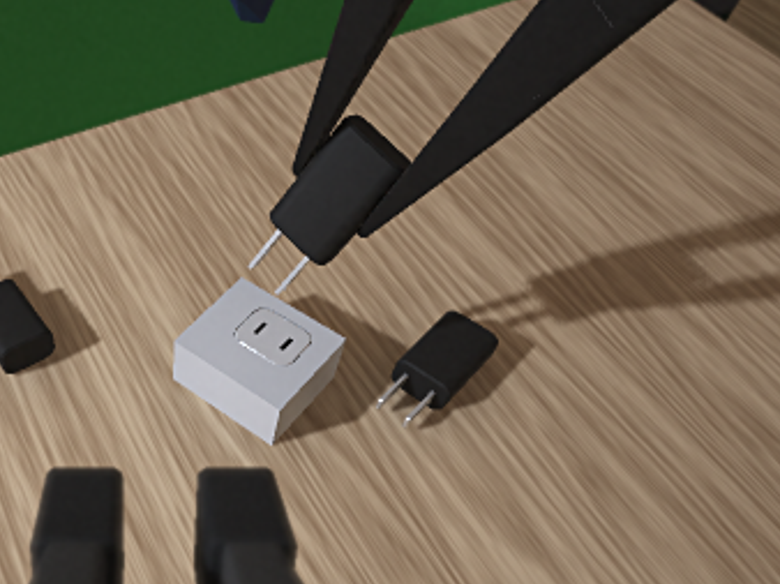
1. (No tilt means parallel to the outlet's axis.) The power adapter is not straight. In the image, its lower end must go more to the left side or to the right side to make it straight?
right
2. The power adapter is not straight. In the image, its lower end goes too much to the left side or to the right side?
left
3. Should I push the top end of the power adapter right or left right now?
Left
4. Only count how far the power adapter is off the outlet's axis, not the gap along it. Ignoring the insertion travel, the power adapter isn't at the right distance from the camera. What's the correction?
Move it farther from the camera.
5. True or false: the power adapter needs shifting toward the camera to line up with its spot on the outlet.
False
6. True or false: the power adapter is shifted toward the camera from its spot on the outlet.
True
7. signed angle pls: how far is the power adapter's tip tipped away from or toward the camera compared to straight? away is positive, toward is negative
-18.5°
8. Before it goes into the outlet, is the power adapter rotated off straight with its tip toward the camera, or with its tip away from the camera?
It's rotated with its tip toward the camera.
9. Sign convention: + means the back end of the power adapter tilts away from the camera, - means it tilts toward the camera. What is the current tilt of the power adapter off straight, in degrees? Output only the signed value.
+18.5
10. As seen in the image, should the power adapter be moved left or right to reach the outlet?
Right
